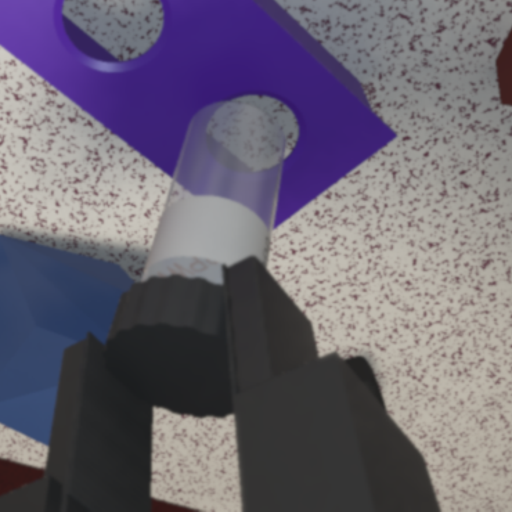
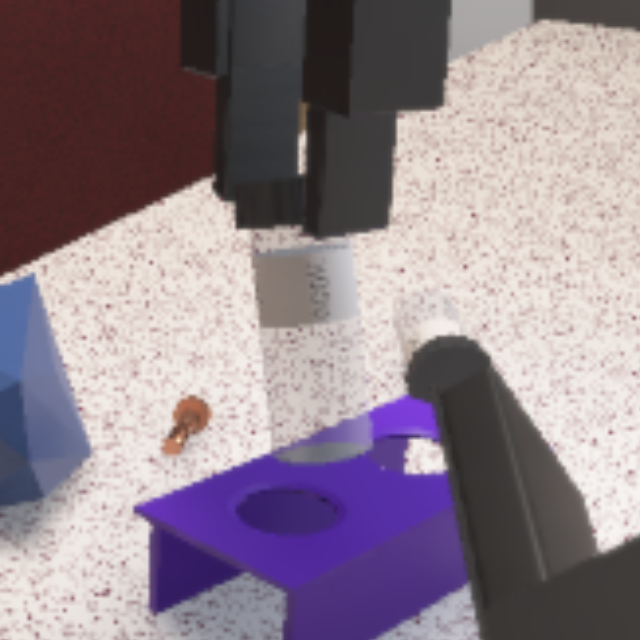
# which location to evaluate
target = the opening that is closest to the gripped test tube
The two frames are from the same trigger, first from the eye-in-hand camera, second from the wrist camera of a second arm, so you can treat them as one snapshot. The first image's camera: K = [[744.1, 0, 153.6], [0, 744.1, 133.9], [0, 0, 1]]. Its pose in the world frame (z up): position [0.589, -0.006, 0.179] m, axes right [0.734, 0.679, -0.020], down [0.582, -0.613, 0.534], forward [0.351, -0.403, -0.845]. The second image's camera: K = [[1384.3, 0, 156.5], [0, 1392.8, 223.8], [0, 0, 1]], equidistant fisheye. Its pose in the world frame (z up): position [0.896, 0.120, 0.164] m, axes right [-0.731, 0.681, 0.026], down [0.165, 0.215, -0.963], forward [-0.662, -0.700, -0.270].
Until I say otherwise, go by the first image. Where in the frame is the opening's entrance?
[252, 137]

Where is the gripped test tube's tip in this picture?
[236, 137]

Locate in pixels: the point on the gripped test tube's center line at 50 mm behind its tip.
[197, 307]

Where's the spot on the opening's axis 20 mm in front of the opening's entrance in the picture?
[260, 183]

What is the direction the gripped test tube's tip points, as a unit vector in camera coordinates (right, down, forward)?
[0.23, -0.64, 0.73]

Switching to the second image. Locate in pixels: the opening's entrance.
[287, 507]

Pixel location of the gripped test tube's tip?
[322, 453]

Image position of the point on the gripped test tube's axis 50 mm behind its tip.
[300, 239]

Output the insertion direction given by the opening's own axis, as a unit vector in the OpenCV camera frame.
[-0.03, 0.96, 0.27]

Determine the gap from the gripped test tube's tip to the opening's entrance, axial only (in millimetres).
11.8 mm

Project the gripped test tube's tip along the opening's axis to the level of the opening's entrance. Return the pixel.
[319, 498]

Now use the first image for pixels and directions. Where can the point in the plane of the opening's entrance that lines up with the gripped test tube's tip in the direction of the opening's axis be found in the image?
[233, 112]

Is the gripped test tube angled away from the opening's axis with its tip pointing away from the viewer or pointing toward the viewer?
Toward

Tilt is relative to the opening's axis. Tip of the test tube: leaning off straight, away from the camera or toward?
Toward

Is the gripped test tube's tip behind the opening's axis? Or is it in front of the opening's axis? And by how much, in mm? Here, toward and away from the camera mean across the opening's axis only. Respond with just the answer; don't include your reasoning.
In front, 8.5 mm

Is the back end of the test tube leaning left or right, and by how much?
Left, 14°

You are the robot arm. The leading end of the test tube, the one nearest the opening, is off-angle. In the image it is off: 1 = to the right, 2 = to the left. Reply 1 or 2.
1

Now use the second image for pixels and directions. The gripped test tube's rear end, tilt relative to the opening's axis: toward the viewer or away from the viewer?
Away
